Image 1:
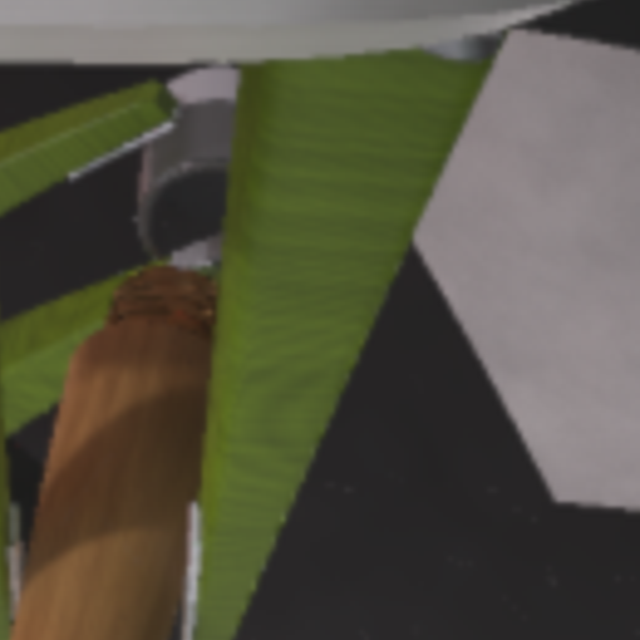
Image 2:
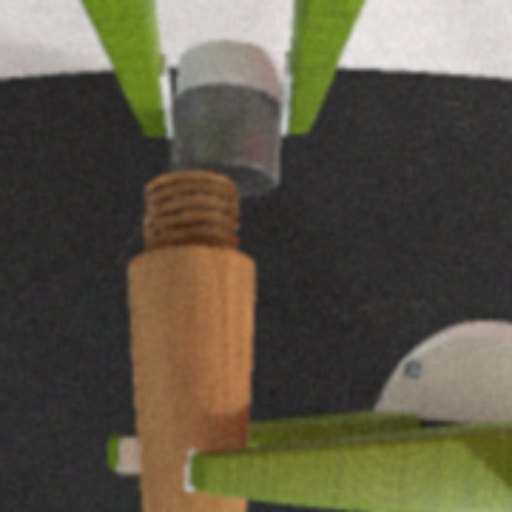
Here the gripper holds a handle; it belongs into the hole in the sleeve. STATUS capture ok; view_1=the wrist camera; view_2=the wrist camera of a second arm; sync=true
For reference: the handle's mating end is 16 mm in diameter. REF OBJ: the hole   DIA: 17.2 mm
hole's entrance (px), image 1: (219, 225)
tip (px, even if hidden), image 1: (174, 311)
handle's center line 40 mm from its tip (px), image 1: (111, 549)
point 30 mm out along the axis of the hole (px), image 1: (214, 385)
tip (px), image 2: (191, 189)
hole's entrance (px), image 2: (222, 180)
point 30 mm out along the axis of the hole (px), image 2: (213, 344)
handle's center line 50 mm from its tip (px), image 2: (193, 494)
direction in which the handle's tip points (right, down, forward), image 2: [-0.02, -0.99, 0.16]
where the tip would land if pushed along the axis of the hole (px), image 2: (194, 159)
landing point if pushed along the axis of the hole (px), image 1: (175, 284)
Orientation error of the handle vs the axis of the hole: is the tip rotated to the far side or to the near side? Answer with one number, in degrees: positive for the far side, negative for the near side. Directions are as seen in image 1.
-1
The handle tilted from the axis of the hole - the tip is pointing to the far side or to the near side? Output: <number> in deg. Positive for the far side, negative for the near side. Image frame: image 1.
-1
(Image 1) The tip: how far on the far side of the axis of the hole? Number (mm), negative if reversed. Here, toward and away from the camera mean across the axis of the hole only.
10.0
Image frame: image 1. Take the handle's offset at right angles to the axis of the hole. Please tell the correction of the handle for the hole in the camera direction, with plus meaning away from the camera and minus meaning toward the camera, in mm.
-10.0 mm
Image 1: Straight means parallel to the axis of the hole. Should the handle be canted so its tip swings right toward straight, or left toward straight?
Left
